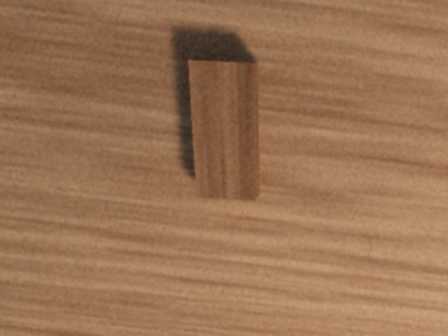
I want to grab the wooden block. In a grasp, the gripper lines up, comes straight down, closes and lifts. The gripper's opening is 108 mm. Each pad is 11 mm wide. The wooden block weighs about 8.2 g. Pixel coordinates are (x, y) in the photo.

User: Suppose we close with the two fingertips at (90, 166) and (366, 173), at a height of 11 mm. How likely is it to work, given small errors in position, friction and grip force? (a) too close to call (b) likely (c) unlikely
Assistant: a
